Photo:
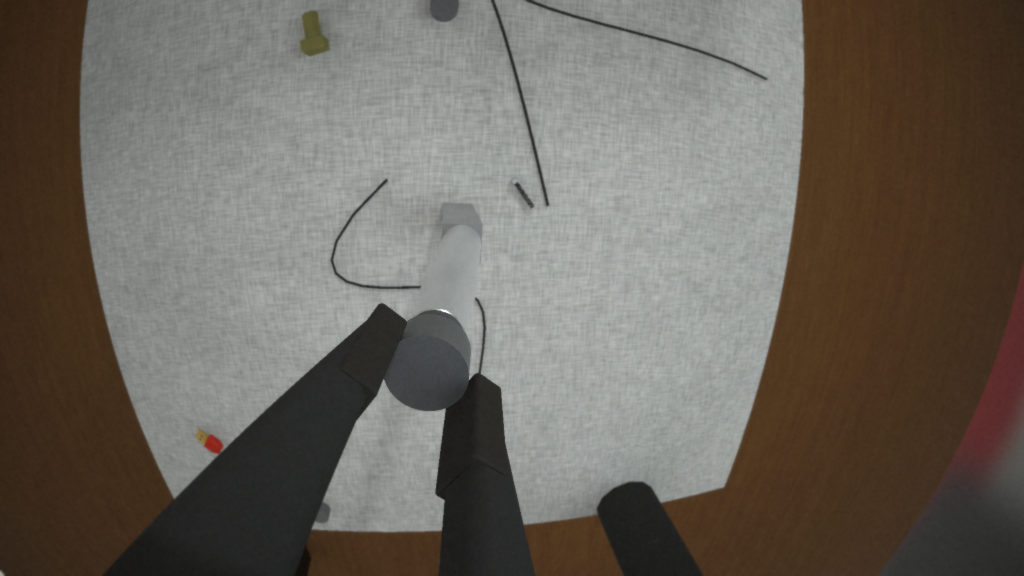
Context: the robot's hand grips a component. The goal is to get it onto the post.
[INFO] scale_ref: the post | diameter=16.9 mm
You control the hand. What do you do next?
It's lined up and straight, so slide it straight on.
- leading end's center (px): [432, 349]
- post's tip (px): [435, 337]
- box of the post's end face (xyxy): [405, 309, 465, 364]
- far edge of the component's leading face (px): [423, 382]
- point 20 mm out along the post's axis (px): [426, 372]
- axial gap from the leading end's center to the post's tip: 7.6 mm
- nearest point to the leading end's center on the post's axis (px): [432, 349]
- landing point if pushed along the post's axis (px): [435, 337]
